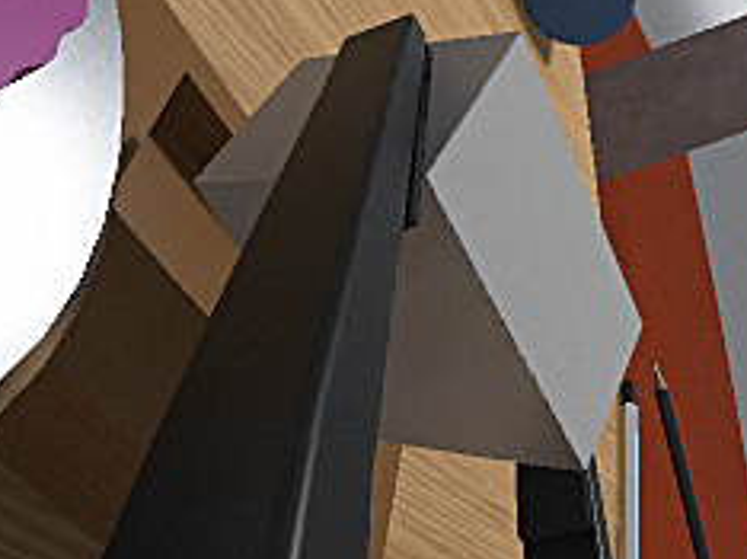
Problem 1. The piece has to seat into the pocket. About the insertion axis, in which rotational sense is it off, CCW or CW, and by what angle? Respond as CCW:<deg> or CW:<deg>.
CW:2

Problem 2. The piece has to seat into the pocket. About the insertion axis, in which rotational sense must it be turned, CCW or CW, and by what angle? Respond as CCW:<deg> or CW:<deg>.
CCW:2

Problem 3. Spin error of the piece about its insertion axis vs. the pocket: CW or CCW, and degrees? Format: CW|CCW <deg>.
CW 2

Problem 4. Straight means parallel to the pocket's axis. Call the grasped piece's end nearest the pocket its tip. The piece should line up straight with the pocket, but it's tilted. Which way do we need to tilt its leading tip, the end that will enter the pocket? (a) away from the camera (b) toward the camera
b

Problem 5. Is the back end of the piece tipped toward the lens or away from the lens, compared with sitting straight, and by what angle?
Toward the lens, 13°

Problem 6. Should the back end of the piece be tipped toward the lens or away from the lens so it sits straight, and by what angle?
Away from the lens, 13°

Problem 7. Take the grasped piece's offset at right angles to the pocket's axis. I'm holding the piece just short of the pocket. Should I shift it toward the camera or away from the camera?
I should shift it away from the camera.

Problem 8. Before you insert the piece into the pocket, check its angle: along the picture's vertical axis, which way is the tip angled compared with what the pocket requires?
Up

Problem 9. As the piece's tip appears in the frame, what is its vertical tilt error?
Tip tilted up

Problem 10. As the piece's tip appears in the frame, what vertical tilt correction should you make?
Tip tilted down

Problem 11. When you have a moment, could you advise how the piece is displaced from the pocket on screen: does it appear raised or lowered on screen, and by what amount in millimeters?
Lowered, 2.3 mm

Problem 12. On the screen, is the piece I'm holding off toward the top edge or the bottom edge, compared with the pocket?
bottom

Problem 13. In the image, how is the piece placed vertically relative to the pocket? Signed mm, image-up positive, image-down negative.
-2.3 mm
